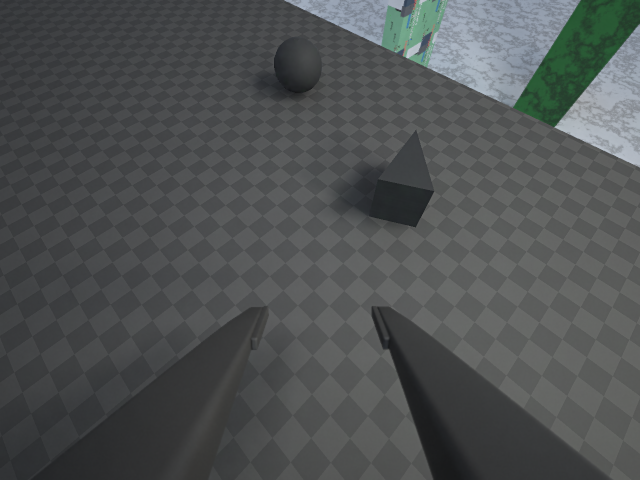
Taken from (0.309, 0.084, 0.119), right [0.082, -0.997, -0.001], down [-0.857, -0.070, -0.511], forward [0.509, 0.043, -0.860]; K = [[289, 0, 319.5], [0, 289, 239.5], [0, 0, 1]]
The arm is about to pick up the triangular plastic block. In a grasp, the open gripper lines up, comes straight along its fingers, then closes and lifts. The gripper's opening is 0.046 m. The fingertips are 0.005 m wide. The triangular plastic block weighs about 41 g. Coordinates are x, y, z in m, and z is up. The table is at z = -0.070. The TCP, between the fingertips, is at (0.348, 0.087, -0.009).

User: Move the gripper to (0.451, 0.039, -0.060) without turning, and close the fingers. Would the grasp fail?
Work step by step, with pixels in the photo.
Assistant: Open fingertips: (363, 205) and (423, 204)
Their height above the table: 0.010 m
Way in: clear.
The fingers overlap it by 0.022 m from their tips.
Width at the pads: 0.035 m
Once gripped, the pads press on it head-on.
Weight: about 41 g
Center of mass: (402, 185)
The pads can hold that.
Answer: No.

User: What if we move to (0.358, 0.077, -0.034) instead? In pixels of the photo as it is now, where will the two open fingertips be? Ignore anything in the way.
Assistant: (297, 308) and (382, 308)

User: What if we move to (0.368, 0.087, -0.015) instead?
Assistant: (277, 275) and (369, 274)

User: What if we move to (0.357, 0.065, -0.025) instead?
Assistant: (318, 305) and (409, 305)

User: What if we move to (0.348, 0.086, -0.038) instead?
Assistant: (279, 327) and (366, 327)
